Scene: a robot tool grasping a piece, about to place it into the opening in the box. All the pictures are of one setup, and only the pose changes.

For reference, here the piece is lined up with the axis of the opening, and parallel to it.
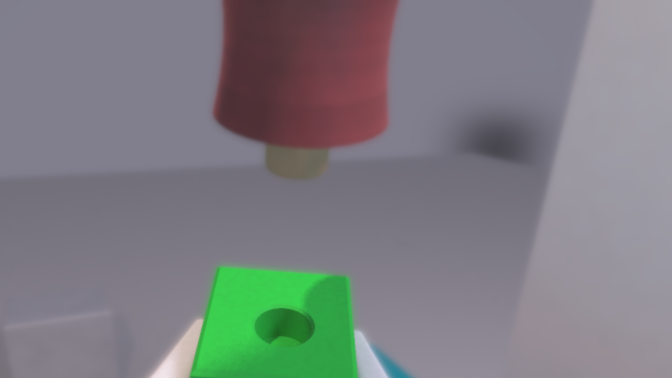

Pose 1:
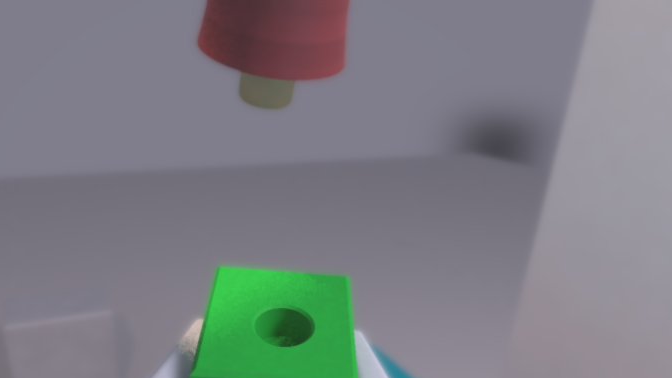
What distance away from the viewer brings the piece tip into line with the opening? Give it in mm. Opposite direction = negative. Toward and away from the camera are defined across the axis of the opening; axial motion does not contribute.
-11.4
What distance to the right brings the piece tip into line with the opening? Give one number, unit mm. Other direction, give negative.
3.3
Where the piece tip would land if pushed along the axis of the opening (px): (258, 263)

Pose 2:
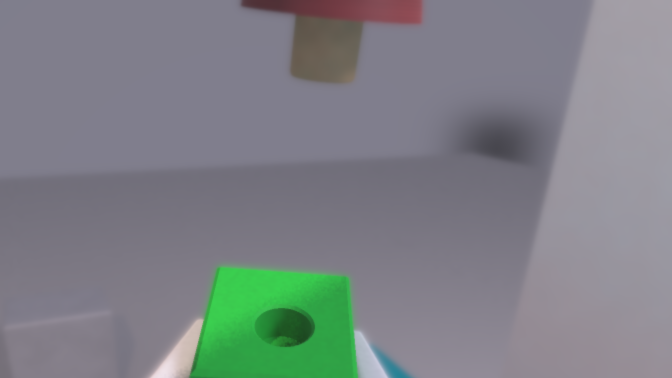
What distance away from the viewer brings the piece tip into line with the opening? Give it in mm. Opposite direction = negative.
-3.0
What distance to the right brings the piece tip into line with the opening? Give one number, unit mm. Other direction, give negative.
-1.5
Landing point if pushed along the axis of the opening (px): (298, 308)

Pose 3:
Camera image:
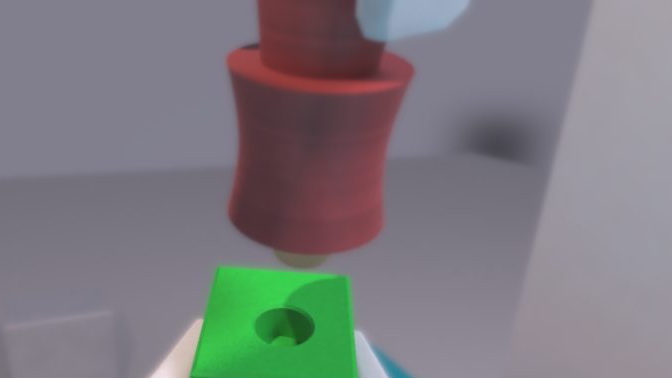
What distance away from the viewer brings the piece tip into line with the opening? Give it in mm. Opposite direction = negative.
0.2
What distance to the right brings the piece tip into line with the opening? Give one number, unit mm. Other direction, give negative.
-1.2
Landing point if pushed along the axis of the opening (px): (294, 326)

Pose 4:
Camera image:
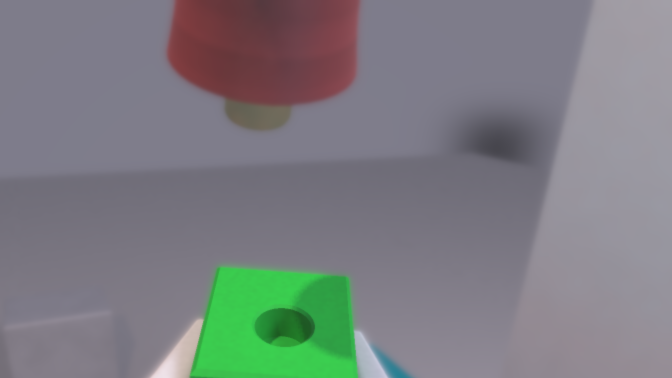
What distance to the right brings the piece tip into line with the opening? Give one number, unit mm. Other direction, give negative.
3.5
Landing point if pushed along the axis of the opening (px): (251, 323)

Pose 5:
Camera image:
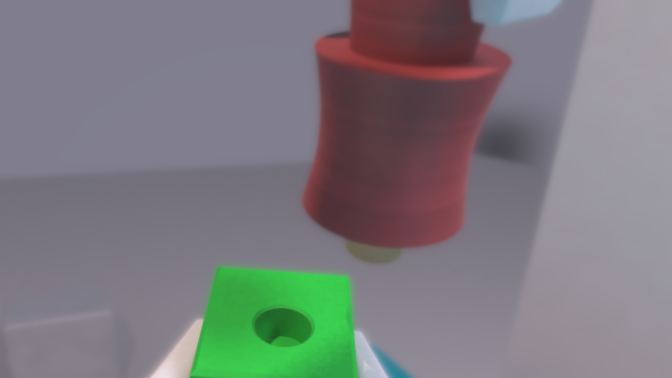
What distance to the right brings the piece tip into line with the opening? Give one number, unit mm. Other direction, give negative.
-8.1
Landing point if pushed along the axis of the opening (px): (356, 332)
